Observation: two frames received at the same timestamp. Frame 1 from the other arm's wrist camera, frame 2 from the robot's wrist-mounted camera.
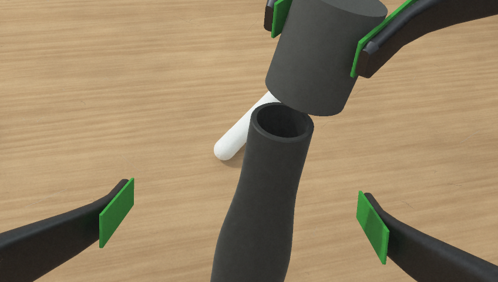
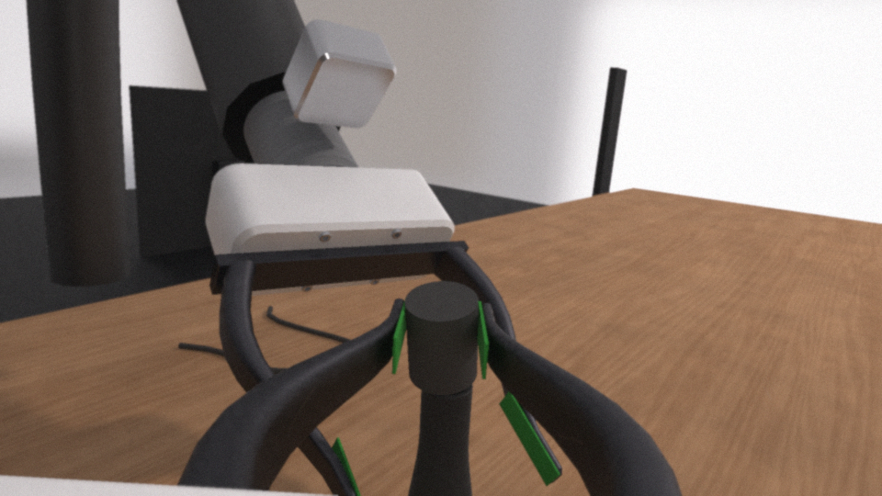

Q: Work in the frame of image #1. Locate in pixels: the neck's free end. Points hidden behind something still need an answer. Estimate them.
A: [282, 120]
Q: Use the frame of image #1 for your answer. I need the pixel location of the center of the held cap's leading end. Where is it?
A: [304, 92]
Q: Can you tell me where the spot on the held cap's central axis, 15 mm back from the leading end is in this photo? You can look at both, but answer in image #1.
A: [325, 39]
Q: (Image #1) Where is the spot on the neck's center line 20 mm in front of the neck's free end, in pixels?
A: [298, 52]
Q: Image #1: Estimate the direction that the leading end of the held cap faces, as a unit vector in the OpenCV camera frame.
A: [-0.28, 0.79, 0.55]
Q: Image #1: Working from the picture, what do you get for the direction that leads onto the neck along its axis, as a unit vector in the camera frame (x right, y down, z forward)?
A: [-0.13, 0.76, 0.63]
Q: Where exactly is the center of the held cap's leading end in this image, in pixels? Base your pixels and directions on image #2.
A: [443, 371]
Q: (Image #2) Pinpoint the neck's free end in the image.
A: [447, 383]
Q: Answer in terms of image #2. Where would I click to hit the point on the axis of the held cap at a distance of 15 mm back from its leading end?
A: [442, 331]
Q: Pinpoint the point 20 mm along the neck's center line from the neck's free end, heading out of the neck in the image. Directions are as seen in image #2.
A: [450, 326]
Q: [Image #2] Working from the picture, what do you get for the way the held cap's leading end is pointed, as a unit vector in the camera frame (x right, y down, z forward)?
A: [0.02, 0.89, 0.46]
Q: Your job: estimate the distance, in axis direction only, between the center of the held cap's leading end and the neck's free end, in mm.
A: 7.1
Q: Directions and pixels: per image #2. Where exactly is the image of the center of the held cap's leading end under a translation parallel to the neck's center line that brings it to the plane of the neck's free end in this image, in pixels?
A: [441, 392]
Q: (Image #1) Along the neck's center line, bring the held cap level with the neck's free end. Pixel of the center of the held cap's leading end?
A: [298, 115]
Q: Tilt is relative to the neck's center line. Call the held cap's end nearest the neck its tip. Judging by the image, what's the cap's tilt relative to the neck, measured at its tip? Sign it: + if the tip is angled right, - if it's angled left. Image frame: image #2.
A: 3.5°
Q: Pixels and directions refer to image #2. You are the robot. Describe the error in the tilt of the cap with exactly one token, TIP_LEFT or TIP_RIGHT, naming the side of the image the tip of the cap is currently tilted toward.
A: TIP_RIGHT
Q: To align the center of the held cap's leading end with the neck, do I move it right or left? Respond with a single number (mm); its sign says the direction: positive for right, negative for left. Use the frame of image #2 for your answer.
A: 1.5
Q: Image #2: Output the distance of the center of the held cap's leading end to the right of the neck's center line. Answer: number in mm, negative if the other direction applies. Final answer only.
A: -1.5
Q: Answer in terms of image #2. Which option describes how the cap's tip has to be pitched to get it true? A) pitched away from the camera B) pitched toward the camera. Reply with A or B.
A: B
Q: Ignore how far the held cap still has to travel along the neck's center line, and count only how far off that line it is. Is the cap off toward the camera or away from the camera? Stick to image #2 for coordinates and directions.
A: toward the camera
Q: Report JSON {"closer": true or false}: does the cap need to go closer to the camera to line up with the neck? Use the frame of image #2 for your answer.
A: {"closer": false}
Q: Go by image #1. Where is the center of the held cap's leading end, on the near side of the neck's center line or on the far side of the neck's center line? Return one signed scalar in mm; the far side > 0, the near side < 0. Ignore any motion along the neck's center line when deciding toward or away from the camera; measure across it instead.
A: 3.9
